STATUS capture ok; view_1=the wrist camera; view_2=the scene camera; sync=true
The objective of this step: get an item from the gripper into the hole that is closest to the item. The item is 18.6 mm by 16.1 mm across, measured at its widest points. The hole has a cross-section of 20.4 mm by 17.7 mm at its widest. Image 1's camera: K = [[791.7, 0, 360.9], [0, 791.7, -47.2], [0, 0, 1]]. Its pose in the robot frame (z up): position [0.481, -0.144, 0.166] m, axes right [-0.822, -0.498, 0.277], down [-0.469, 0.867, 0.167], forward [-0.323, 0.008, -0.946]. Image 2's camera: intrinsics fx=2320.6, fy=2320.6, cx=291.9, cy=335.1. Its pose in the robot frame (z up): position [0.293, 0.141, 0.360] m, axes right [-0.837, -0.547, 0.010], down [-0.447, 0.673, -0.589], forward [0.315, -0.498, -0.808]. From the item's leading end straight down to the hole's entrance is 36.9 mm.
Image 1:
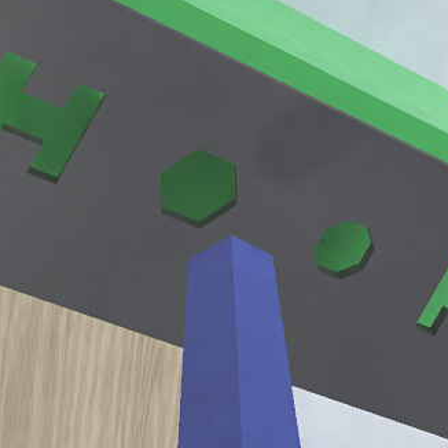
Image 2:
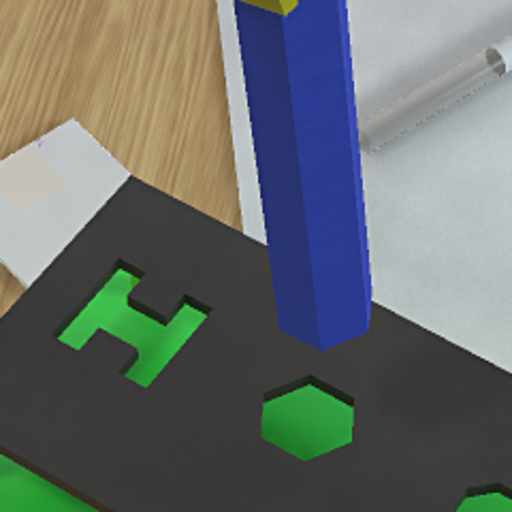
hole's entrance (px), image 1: [199, 189]
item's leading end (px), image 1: [230, 280]
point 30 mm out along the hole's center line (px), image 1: [211, 255]
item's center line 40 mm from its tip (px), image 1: [236, 424]
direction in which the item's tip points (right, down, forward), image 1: [-0.18, -0.12, 0.98]
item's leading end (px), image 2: [325, 310]
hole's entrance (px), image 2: [307, 417]
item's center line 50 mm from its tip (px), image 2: [303, 116]
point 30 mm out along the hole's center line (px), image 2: [309, 325]
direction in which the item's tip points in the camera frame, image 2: [0.08, 0.63, 0.77]
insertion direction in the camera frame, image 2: [-0.01, 0.59, 0.81]
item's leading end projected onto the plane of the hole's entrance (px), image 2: [321, 424]
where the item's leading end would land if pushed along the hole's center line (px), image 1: [211, 194]
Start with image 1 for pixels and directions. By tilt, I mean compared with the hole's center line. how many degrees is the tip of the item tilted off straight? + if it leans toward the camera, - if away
-4°
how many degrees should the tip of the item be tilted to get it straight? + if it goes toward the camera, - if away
+4°
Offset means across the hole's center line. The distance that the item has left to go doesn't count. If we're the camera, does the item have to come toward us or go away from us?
toward us
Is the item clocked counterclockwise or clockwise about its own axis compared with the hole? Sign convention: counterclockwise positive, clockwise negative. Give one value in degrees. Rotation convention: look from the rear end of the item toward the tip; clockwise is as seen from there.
-2
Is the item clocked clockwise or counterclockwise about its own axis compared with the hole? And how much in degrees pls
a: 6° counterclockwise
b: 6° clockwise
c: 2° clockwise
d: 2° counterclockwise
c
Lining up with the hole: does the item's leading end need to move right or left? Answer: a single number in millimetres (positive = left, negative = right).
2.5
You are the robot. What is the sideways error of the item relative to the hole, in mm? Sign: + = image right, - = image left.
+2.5 mm
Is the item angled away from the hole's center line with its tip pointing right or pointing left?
right
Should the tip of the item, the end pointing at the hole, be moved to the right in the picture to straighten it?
No
